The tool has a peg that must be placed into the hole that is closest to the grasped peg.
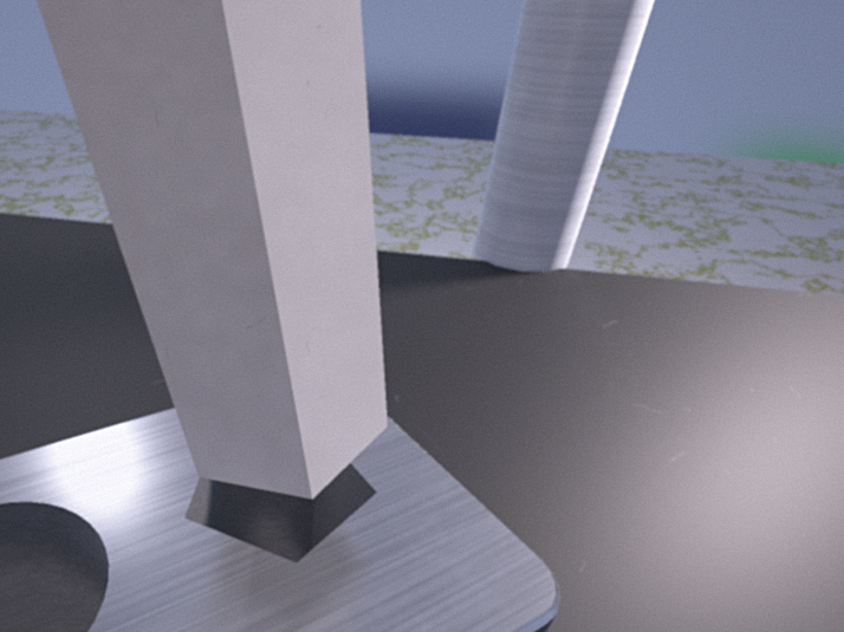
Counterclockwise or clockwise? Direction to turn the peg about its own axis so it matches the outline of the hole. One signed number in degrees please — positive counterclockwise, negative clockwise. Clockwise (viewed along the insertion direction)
-3
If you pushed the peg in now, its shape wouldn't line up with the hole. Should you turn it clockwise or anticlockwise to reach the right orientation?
Turn it clockwise.
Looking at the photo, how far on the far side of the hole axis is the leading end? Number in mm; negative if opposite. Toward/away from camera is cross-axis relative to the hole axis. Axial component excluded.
-5.3
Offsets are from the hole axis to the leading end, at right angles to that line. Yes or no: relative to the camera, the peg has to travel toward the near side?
No
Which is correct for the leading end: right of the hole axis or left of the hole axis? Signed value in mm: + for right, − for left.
2.4
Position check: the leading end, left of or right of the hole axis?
Right
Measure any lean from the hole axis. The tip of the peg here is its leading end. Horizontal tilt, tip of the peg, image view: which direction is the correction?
Left
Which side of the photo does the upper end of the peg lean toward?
The left.
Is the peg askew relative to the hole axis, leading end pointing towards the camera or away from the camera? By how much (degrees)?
3° towards
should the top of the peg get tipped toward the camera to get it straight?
yes
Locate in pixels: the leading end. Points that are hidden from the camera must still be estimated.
[288, 437]
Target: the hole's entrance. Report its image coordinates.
[278, 482]
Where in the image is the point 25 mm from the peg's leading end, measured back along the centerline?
[268, 334]
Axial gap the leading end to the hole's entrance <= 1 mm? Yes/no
No
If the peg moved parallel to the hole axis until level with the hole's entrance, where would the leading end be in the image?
[288, 498]
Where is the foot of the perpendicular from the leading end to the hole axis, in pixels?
[277, 421]
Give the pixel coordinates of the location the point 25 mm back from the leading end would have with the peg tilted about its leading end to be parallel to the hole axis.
[289, 335]
